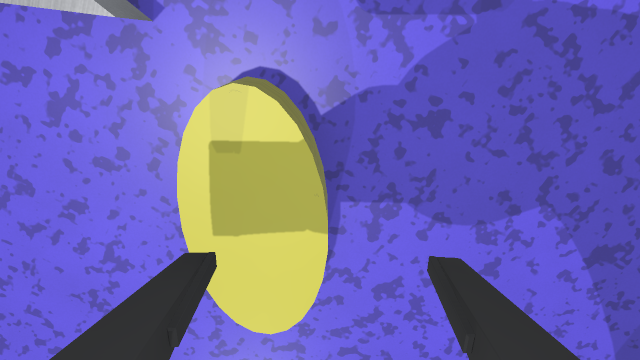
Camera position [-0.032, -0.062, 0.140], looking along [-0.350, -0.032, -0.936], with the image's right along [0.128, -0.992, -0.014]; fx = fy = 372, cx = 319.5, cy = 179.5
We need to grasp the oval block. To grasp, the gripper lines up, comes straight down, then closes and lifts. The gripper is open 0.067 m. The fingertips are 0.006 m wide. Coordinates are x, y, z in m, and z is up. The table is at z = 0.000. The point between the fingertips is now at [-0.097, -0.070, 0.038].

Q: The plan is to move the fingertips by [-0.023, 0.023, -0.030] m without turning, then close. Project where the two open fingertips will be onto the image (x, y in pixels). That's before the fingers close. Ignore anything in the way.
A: [180, 260] and [342, 263]

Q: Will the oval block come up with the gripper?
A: Yes.

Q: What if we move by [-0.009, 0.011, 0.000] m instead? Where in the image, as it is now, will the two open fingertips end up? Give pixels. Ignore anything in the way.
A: [181, 278] and [387, 282]

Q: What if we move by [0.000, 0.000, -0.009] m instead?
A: [224, 243] and [420, 247]

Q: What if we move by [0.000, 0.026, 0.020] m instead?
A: [98, 290] and [351, 295]
